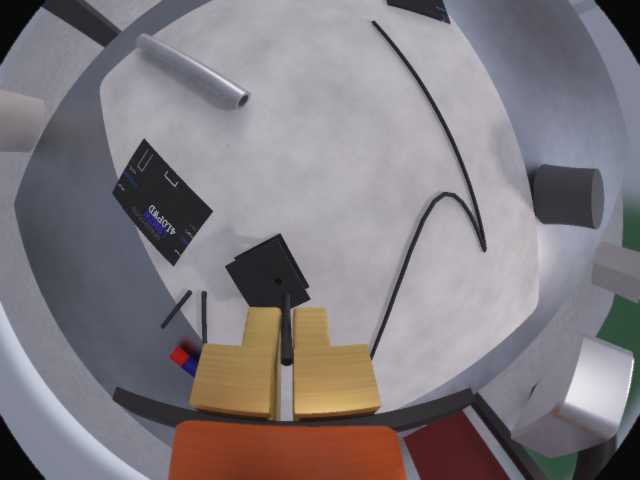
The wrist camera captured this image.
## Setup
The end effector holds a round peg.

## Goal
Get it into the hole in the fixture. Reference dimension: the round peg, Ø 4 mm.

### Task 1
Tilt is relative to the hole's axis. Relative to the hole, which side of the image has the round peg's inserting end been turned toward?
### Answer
Left

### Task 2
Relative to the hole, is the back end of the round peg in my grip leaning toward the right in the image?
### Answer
Yes

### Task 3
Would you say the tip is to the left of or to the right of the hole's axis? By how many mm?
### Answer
5.9 mm right

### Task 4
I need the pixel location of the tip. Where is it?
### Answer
[286, 296]

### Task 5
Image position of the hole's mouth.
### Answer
[278, 281]

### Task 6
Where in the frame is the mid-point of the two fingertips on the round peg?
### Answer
[287, 319]

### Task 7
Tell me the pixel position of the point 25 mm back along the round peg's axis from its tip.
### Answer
[286, 321]

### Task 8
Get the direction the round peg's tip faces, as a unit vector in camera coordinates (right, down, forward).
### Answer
[-0.14, -0.19, 0.97]

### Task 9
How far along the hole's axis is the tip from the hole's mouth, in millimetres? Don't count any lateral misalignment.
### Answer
15.5 mm

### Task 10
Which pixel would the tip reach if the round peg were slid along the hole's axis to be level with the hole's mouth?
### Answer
[287, 285]

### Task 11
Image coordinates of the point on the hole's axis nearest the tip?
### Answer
[275, 292]

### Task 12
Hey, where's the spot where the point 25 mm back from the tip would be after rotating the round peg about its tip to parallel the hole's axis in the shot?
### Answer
[282, 321]
